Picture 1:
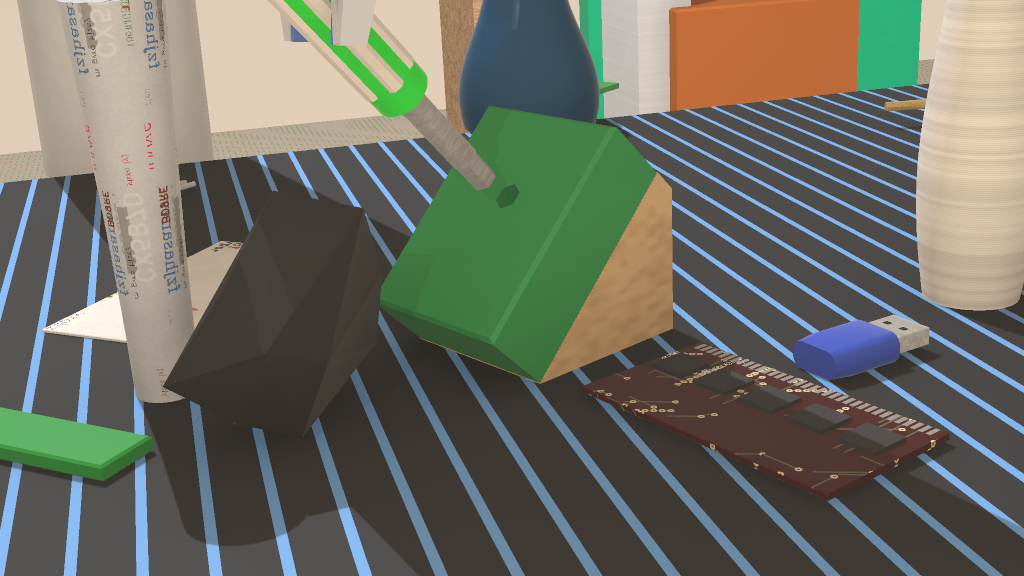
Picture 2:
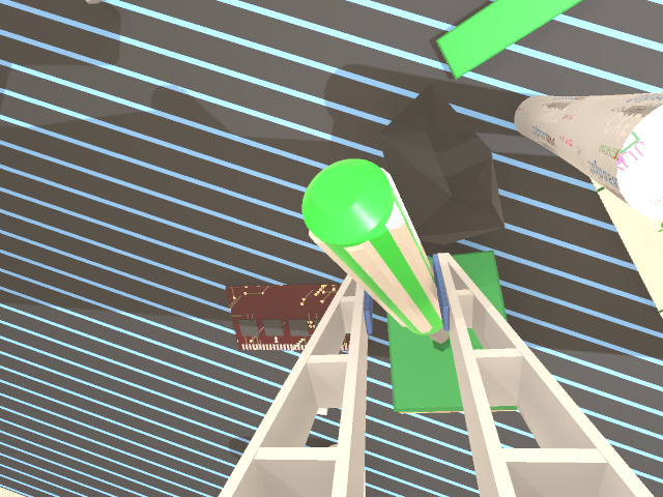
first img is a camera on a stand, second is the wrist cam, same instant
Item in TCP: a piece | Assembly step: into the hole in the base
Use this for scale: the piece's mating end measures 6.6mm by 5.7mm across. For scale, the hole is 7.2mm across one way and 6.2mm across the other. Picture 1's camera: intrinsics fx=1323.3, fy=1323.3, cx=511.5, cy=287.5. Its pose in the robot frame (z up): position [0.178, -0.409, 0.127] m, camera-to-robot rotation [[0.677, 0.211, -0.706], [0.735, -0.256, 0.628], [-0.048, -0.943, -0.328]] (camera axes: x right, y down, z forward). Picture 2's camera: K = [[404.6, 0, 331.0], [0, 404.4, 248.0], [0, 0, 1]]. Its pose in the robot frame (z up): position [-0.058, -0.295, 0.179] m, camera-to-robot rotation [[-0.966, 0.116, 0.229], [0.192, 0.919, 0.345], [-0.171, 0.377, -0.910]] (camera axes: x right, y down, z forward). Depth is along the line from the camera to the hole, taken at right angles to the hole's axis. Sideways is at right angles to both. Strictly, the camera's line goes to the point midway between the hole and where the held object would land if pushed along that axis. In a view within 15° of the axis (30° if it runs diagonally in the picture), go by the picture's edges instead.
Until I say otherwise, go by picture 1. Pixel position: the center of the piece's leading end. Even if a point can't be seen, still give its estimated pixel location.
[484, 180]

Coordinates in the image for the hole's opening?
[507, 196]

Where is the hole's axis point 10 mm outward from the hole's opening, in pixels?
[484, 174]

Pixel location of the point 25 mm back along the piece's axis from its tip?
[431, 122]

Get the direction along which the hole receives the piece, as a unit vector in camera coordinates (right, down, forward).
[0.55, 0.49, 0.68]

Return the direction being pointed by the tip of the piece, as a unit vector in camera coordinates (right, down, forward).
[0.48, 0.46, 0.75]

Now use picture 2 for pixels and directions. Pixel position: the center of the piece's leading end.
[440, 335]

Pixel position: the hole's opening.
[441, 342]

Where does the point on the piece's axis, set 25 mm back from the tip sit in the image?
[430, 321]

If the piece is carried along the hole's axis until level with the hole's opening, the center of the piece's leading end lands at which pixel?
[440, 339]

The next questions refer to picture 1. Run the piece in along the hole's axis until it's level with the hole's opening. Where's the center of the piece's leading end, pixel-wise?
[505, 200]

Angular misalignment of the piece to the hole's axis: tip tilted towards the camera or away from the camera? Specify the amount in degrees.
6° away

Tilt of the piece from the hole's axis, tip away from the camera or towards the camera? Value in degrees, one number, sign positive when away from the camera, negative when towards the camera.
+6

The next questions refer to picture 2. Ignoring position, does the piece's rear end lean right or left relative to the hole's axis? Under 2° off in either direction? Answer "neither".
Left

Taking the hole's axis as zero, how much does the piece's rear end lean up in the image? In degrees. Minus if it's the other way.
0
